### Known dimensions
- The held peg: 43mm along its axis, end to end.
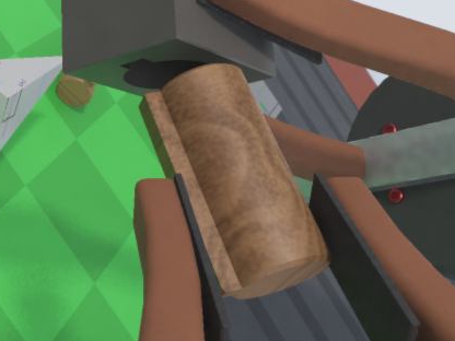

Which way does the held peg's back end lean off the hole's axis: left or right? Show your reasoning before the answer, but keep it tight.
Tip at [196, 87]
30 mm back along its center line: [253, 214]
If it were straight, that would be at [207, 228]
The difference has a component of 45.6 px right
At about 5.13 px/mm, that's 45.6 / 5.13 = 8.9 mm
Its back end leans asin(8.9 / 30) = 17° that way, so its tip points left
Final answer: Right
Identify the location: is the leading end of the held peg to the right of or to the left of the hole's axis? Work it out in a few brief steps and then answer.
Tip at [196, 87], hole at [170, 75]
Gap along the axis ≈ 5.7 mm
Pushed straight in, it lands at [194, 62]
Its miss has a component of 25.0 px right
Scale that way ≈ 4.51 px/mm
Offset = 25.0 / 4.51 = 5.5 mm
Final answer: Right
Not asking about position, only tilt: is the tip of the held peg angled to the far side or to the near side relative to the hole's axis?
Far side
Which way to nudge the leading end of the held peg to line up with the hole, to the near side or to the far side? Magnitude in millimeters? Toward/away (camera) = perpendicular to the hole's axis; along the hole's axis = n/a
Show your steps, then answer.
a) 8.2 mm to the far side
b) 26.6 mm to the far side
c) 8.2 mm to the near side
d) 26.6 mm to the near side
Tip at [196, 87], hole at [170, 75]
Gap along the axis ≈ 5.7 mm
Pushed straight in, it lands at [194, 62]
Its miss has a component of 11.2 px to the near side
Scale that way ≈ 1.37 px/mm
Offset = 11.2 / 1.37 = 8.2 mm
Final answer: a
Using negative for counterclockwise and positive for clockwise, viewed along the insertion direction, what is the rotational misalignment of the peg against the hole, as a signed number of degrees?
-33°
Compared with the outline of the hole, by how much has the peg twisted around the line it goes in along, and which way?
Anticlockwise, 33°.
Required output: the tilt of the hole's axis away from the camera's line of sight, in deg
72°
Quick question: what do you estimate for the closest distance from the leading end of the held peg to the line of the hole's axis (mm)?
9.9 mm
